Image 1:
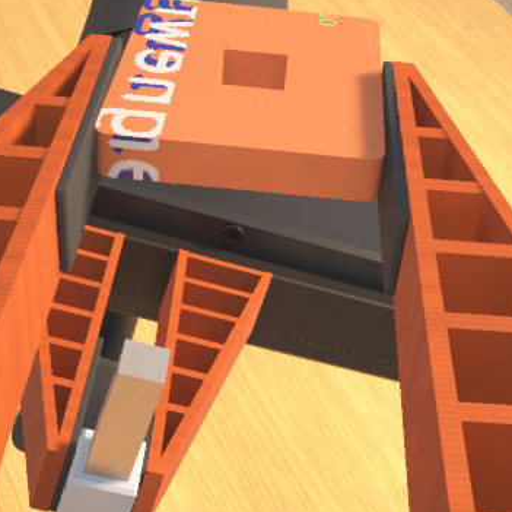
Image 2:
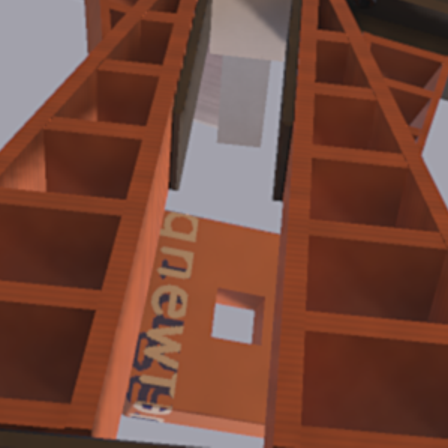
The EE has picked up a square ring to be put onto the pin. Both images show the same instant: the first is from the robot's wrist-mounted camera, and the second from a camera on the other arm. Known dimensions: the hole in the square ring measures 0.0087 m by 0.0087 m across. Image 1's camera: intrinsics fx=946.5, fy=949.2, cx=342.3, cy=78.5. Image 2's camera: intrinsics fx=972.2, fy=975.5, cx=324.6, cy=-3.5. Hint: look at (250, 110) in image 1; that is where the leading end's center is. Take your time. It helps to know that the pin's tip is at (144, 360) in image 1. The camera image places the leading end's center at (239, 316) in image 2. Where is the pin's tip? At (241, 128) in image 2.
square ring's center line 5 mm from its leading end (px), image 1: (252, 79)
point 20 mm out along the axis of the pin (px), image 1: (183, 252)
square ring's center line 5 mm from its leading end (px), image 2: (231, 326)
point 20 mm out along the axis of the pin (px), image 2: (233, 203)
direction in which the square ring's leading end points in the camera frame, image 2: [0.35, -0.61, -0.71]
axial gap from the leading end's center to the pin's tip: 37.8 mm
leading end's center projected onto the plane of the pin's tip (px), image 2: (254, 186)
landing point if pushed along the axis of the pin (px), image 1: (174, 315)
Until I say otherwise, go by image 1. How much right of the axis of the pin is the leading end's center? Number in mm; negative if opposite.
1.9
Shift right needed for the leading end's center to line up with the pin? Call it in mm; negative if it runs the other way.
-1.9
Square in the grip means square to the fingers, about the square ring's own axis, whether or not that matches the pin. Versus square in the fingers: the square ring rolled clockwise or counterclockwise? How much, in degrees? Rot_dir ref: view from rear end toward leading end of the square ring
clockwise, 1.4 deg
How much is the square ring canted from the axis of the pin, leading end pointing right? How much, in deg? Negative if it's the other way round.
13.1
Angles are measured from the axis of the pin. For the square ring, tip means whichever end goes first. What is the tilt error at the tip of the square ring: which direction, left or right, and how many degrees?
Right, 13.1°
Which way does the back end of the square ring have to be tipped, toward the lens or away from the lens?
Away from the lens
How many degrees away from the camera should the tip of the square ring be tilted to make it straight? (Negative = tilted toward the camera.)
-7.2°
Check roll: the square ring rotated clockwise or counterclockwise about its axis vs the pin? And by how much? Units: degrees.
clockwise, 1.4 deg
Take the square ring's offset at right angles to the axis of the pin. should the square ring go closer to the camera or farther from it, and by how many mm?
closer to the camera, 10.7 mm
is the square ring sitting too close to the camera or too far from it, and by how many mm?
too far from the camera, 10.7 mm
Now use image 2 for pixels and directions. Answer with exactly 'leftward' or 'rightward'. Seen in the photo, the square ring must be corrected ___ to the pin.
leftward
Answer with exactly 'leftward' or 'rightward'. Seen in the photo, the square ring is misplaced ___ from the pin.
rightward
